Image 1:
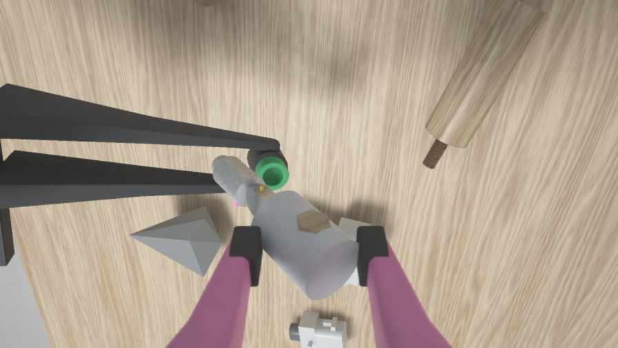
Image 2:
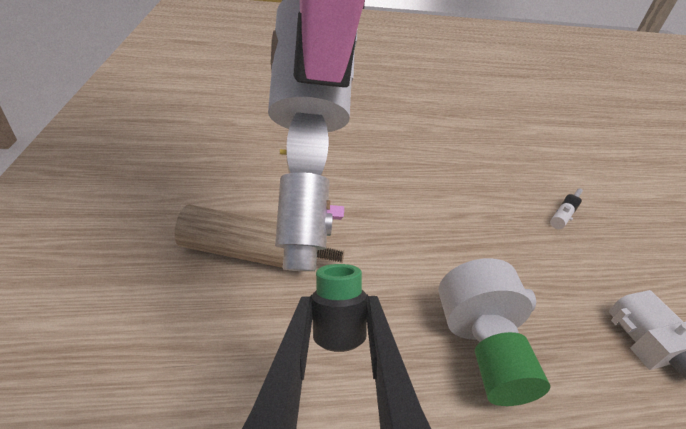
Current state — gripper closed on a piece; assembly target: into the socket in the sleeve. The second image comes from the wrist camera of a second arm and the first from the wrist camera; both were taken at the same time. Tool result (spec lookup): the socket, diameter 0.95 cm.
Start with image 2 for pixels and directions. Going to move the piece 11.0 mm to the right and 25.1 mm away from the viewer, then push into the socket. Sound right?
Not yet. Tilt the piece's rear end 4° to the left and 23° toward the viewer, pivoting on its leading end. Then make that move, and push it straight in.
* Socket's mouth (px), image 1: (273, 176)
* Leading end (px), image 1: (220, 163)
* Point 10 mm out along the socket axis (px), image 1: (278, 187)
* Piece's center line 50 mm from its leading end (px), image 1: (293, 232)
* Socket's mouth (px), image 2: (338, 270)
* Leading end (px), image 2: (299, 270)
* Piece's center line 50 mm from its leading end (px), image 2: (311, 86)
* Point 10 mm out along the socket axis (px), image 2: (338, 240)
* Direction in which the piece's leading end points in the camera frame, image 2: [-0.04, 0.98, -0.20]
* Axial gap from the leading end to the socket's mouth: 9.4 mm
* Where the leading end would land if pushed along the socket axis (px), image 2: (300, 305)
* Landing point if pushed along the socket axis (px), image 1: (218, 154)
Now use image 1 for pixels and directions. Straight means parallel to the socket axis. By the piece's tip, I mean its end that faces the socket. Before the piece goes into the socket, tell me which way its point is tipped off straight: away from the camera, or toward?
Toward
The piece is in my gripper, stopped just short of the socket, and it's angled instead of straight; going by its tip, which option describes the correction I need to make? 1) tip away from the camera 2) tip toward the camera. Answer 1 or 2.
1
